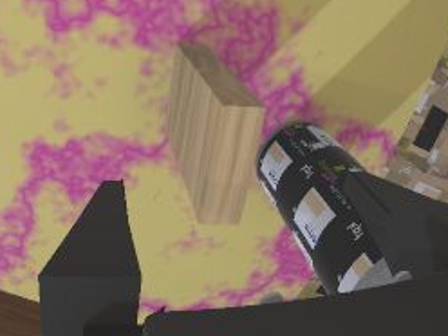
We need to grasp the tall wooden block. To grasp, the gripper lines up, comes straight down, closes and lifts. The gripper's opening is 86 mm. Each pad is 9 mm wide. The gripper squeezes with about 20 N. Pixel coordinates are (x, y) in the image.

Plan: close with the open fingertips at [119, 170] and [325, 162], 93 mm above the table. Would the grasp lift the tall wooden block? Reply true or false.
true
